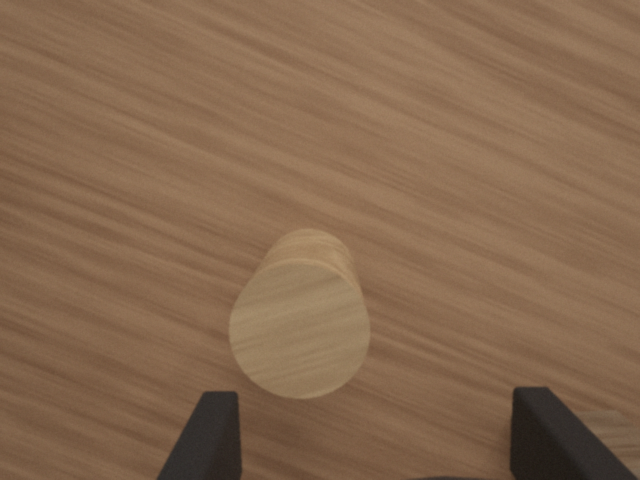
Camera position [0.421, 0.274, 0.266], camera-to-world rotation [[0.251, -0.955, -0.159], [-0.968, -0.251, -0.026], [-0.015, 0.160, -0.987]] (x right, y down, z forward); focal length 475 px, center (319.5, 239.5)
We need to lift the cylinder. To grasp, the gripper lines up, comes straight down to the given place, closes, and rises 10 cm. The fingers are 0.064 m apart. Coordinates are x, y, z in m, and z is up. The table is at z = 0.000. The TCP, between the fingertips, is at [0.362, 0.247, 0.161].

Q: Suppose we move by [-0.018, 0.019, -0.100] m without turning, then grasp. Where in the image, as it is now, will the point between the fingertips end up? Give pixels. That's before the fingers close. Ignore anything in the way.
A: [301, 332]

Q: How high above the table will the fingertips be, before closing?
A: 0.061 m

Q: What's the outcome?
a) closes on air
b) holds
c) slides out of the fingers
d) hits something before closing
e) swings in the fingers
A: b
